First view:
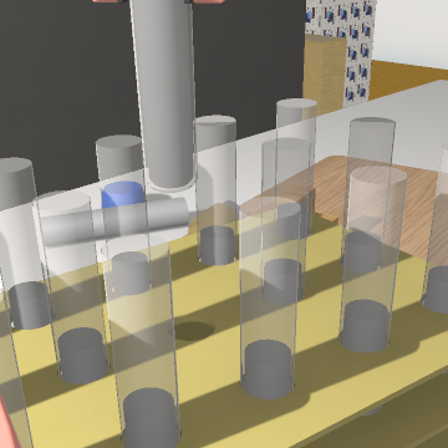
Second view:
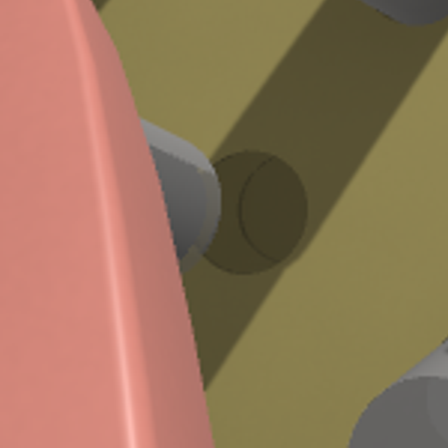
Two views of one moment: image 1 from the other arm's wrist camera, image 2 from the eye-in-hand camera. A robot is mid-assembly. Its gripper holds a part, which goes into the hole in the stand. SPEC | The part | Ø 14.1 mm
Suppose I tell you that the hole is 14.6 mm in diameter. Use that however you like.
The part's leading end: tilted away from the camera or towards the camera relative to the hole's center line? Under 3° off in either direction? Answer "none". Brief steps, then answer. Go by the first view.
If it were straight, the part would be seen about 71° from end-on
It's seen about 61° from end-on
Its rear end leans 71 - 61 = 10° towards the camera, so its leading end points away from the camera
Final answer: away
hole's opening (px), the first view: x=191, y=328
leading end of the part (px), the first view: x=171, y=181
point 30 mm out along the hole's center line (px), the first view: x=186, y=235
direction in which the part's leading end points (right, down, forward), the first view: [0.03, 0.78, 0.63]
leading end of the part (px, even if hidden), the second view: x=150, y=212
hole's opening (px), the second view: x=248, y=212
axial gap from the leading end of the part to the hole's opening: 46.0 mm
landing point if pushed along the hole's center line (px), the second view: x=274, y=201
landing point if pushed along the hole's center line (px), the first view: x=179, y=328
